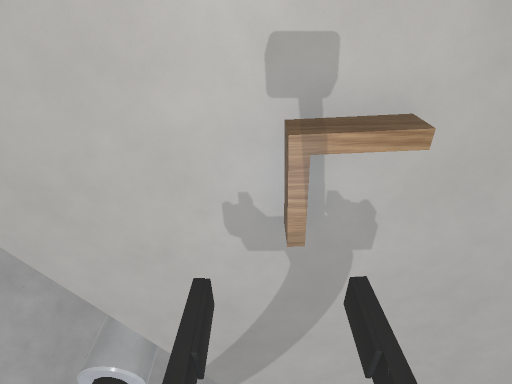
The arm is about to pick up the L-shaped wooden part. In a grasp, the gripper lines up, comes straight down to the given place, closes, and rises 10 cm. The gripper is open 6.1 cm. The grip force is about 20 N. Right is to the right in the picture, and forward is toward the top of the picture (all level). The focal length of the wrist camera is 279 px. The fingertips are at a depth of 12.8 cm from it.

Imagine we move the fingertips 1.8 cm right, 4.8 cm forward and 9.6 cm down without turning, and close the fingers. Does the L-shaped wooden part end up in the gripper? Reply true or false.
false
